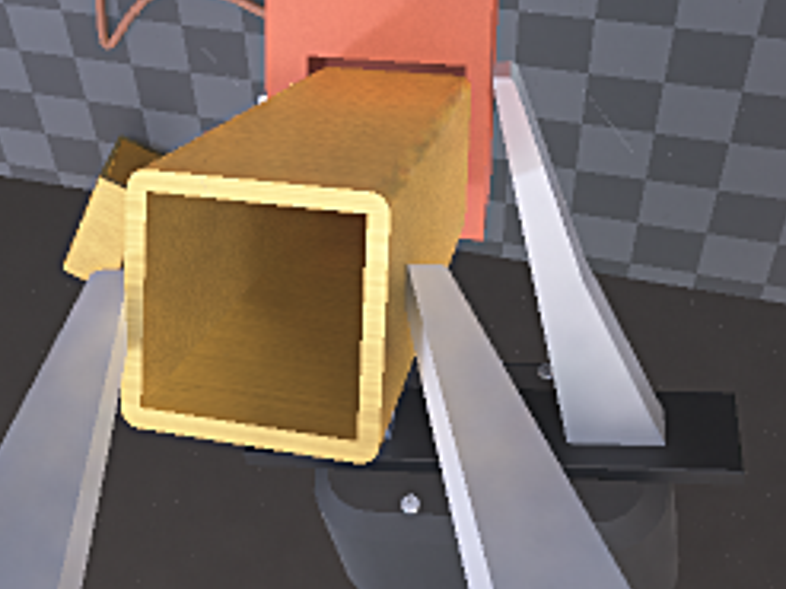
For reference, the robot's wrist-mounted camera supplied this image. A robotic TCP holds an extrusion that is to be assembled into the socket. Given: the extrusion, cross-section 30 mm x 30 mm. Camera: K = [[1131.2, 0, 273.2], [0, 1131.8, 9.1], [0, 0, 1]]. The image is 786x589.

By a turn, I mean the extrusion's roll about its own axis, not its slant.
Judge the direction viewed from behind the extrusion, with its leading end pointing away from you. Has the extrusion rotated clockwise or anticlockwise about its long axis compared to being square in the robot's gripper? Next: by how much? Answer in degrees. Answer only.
Clockwise, 3°

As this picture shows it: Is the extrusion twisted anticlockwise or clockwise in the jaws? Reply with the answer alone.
Clockwise
